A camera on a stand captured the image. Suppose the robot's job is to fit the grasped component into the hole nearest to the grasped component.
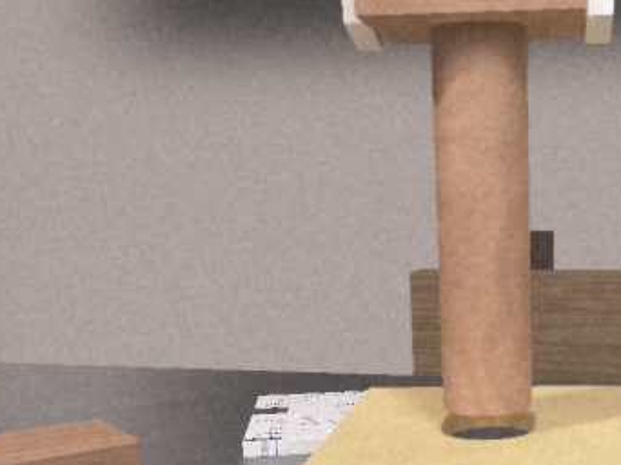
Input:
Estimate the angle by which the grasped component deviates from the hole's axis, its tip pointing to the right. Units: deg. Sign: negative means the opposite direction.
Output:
0
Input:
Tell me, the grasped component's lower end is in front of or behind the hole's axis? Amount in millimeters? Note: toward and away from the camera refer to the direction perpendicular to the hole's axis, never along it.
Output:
Can't tell exactly from this view: somewhere between 6.0 mm in front and 4.0 mm behind. I'd look again from closer, or from another side.
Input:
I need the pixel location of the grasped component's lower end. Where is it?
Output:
[489, 404]
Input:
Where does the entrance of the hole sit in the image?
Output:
[489, 422]
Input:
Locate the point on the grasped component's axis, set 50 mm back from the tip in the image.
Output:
[484, 229]
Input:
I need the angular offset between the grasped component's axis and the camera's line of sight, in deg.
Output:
78°
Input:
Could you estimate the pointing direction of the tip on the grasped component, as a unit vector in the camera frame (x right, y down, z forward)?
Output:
[0.02, 0.97, 0.25]
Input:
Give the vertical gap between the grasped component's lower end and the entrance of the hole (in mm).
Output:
5.2 mm
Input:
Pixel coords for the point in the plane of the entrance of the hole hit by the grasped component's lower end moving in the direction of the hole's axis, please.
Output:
[489, 422]
